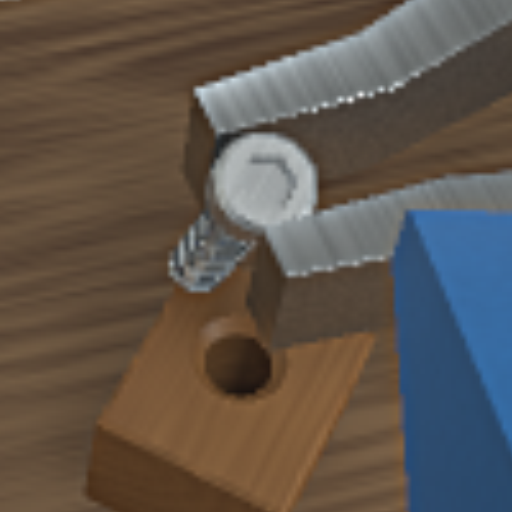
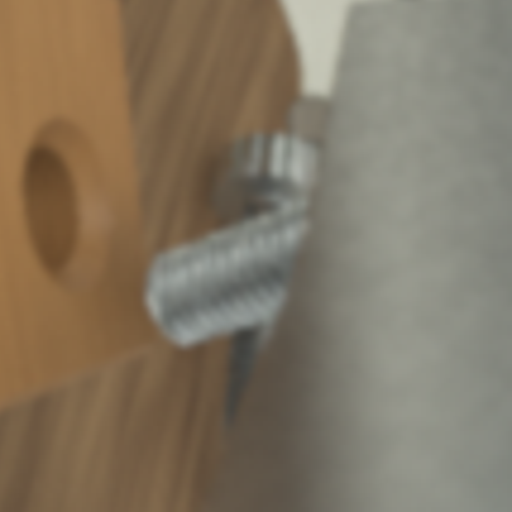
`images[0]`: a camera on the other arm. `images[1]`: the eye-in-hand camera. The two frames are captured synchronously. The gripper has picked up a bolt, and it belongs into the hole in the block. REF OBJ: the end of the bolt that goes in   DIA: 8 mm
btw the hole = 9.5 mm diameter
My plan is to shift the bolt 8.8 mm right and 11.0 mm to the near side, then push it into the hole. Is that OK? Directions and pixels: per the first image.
No. Tilt the bolt's back end 8° left and 14° to the far side, pivoting on its tip. Then make that move, and slide it straight in.
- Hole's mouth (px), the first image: [239, 358]
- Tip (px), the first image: [197, 265]
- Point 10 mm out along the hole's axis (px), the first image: [250, 324]
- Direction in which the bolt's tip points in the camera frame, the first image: [-0.07, 0.24, 0.97]
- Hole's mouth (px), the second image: [69, 204]
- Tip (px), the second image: [174, 299]
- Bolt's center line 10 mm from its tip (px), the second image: [269, 266]
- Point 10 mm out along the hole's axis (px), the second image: [188, 187]
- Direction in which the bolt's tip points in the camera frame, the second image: [-0.90, 0.29, 0.33]
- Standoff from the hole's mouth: 2.5 mm
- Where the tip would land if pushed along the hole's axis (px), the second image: [147, 302]
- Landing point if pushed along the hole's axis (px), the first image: [195, 274]
